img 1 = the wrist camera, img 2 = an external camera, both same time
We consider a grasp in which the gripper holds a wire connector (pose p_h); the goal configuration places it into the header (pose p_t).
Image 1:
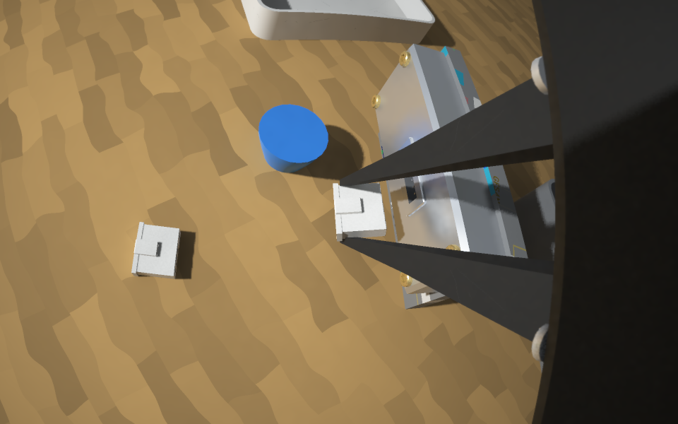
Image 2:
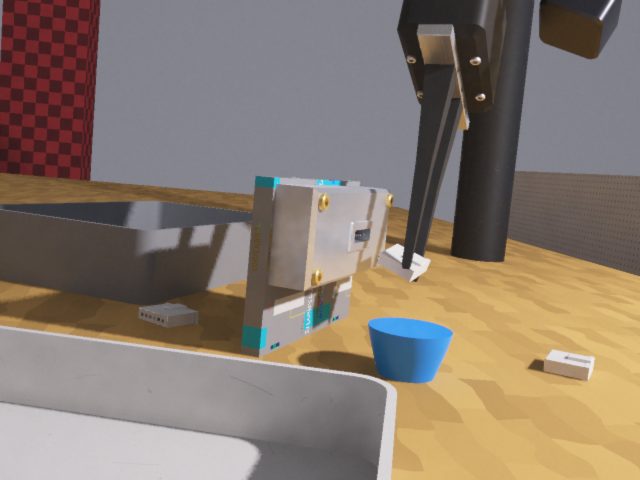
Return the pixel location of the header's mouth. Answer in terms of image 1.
[408, 176]
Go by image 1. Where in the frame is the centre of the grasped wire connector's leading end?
[382, 208]
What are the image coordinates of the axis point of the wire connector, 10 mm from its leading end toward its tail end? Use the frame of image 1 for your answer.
[357, 210]
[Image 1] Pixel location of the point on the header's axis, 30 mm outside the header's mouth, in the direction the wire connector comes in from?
[336, 168]
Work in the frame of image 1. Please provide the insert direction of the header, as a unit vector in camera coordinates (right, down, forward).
[0.94, 0.05, 0.35]
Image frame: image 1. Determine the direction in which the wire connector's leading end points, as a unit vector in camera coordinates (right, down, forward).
[1.00, -0.06, 0.03]
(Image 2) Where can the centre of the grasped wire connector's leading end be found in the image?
[386, 252]
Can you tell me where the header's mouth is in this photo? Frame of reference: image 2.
[362, 235]
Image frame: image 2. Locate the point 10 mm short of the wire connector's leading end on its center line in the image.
[404, 262]
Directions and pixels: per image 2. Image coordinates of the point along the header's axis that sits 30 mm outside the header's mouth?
[424, 243]
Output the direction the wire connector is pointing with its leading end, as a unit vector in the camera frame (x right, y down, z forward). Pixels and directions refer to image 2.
[-0.82, -0.45, 0.36]
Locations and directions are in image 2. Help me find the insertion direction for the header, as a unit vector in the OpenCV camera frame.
[-0.91, -0.13, 0.39]
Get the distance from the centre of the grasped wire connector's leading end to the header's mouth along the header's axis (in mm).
9.2
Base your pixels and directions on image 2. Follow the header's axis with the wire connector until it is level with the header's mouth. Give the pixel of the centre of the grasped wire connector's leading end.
[368, 250]
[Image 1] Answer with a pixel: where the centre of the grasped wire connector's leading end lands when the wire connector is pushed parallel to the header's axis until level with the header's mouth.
[403, 209]
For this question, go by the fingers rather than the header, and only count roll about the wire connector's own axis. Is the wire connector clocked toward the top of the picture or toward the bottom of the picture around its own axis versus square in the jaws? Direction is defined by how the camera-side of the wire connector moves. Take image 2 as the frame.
down
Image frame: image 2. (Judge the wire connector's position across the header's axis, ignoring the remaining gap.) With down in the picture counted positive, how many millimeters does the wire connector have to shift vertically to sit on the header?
-6.5 mm
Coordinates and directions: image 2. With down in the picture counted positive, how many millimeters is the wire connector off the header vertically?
6.5 mm
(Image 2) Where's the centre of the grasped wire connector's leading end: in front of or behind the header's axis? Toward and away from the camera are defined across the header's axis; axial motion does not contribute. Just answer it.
behind
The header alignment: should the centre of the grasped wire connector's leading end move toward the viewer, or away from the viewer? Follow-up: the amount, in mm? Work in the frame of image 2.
11.9 mm toward
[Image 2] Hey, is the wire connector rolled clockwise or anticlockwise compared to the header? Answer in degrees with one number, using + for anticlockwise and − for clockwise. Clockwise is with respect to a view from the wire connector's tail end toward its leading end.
9
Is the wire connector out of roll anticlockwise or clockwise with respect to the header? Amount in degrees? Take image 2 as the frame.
9 degrees anticlockwise
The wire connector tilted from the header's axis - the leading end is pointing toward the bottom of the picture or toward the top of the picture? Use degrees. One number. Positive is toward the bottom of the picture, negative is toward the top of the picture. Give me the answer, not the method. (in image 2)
-20
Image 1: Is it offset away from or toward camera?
Away
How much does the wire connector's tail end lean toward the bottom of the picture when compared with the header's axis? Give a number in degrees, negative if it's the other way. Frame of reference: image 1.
8
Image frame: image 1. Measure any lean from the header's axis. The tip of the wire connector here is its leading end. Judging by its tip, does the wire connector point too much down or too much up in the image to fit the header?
up
